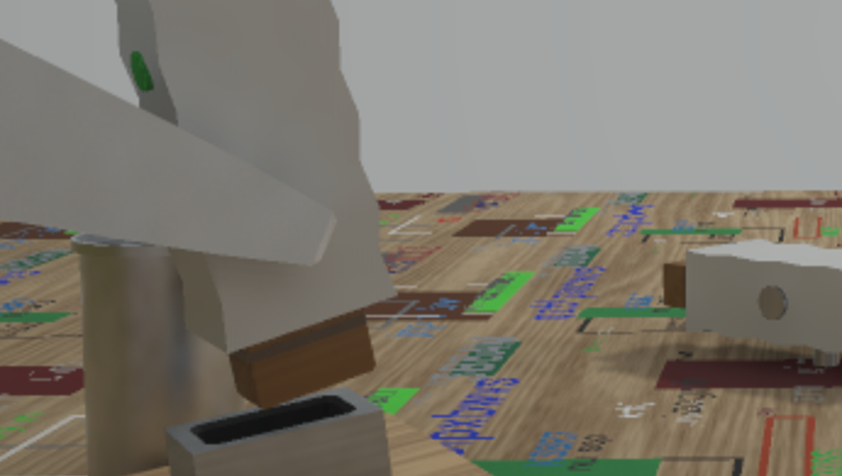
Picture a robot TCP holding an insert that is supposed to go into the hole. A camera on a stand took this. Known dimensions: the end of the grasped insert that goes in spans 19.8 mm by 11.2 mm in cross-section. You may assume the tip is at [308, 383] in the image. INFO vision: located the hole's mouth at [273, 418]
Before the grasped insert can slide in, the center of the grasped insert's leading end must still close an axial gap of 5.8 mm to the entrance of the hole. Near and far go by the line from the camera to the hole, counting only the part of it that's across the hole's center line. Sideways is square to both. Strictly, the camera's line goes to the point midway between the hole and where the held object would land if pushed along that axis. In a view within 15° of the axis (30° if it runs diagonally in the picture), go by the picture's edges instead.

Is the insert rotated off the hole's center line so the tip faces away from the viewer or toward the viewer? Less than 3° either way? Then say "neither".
Away

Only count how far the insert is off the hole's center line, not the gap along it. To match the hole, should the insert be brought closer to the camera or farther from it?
Farther

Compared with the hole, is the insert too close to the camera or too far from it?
Too close

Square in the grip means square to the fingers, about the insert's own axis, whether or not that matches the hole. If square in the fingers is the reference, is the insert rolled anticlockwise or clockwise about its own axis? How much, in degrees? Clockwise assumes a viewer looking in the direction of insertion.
0°

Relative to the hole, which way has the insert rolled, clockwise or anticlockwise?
Anticlockwise

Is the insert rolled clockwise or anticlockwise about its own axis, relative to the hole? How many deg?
5° anticlockwise

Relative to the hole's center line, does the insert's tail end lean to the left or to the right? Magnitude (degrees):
5° left

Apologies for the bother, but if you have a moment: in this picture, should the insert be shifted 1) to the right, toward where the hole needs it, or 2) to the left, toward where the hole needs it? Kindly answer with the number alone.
2

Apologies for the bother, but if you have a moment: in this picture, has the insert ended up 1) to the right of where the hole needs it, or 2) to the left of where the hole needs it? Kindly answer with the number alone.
1

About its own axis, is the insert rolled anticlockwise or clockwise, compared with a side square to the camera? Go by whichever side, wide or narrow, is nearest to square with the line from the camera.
Anticlockwise

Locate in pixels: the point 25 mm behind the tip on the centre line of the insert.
[275, 239]

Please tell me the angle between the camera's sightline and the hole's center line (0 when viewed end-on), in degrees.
76

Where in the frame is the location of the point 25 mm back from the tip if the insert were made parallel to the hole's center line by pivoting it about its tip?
[288, 233]

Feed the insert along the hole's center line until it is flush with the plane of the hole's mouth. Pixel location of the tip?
[312, 417]
